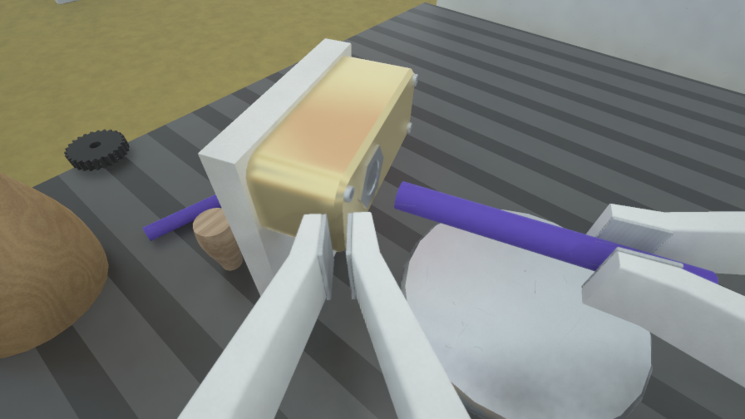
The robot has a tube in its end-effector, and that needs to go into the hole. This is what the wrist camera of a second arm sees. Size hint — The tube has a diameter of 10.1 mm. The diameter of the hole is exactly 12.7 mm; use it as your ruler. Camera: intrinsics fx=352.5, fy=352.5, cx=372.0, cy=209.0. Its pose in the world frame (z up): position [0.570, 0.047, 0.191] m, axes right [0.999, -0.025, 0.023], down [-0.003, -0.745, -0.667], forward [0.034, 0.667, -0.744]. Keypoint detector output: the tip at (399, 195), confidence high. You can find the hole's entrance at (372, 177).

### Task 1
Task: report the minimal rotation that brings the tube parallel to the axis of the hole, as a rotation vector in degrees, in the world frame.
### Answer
[0, 0, 2]

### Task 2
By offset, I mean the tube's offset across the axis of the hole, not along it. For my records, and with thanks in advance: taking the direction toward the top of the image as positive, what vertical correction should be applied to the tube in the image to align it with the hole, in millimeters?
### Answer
+3.5 mm

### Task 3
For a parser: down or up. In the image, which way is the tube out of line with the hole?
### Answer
down

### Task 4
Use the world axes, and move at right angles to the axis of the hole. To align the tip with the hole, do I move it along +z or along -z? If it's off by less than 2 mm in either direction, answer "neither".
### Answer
neither

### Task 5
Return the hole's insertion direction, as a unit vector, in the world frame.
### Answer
[-0.93, 0.37, 0.00]

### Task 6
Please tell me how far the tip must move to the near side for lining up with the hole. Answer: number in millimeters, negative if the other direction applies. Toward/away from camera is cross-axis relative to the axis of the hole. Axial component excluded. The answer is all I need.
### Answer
-3.0

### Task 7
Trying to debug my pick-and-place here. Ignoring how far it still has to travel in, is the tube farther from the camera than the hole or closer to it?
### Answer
Closer

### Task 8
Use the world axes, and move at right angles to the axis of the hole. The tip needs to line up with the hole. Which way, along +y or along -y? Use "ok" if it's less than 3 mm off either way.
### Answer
+y

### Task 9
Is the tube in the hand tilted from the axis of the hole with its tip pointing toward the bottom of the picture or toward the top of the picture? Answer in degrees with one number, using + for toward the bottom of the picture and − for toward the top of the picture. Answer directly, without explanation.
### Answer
-1
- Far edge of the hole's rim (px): (376, 179)
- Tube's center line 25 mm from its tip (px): (469, 216)
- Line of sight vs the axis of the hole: 76°
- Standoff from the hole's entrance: 11.5 mm
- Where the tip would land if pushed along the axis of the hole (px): (368, 186)
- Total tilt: 2°
